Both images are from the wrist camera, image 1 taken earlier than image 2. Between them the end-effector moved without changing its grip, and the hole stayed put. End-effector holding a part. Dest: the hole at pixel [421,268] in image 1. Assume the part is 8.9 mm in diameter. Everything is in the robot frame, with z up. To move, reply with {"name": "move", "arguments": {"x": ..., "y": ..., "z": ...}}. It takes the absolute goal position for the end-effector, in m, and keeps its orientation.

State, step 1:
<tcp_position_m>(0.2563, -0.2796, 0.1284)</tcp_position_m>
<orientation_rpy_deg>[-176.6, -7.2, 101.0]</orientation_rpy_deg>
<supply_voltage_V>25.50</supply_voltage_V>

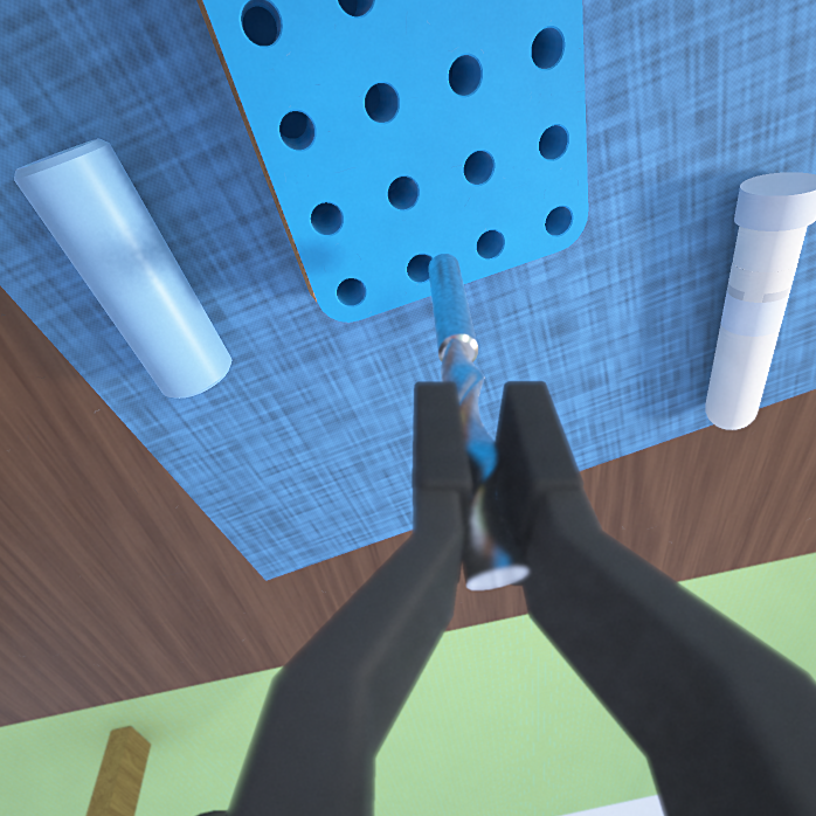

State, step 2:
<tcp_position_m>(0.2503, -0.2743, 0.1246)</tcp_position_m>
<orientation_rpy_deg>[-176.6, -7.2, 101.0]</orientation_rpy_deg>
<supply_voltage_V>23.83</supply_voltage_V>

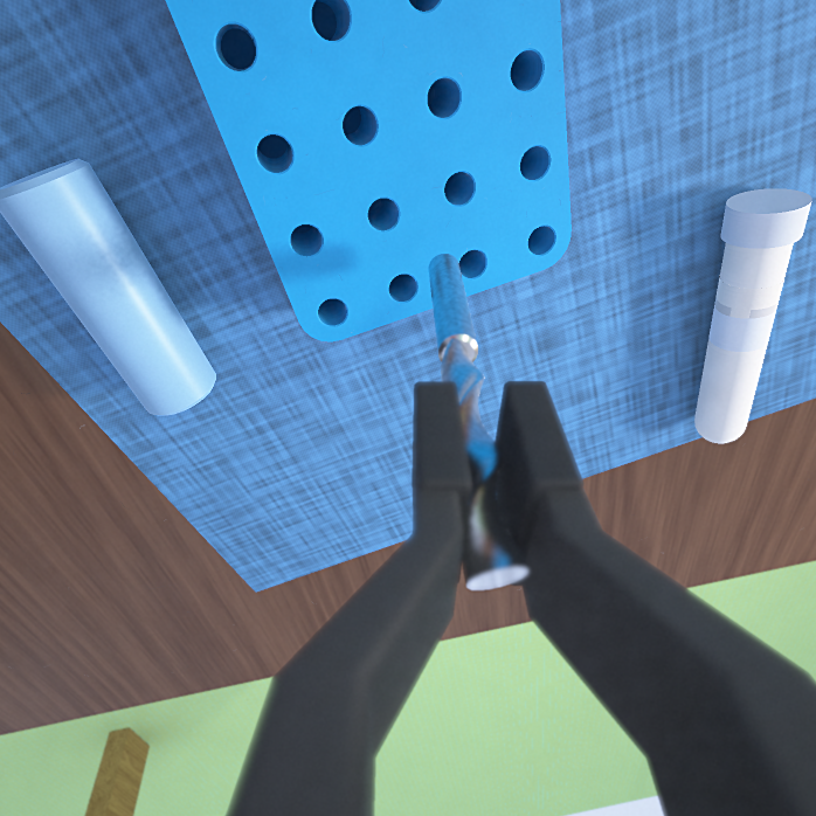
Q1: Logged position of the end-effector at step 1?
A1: (0.2563, -0.2796, 0.1284)
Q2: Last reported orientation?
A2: [-176.6, -7.2, 101.0]
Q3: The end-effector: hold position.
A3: {"name": "move", "arguments": {"x": 0.2503, "y": -0.2743, "z": 0.1246}}
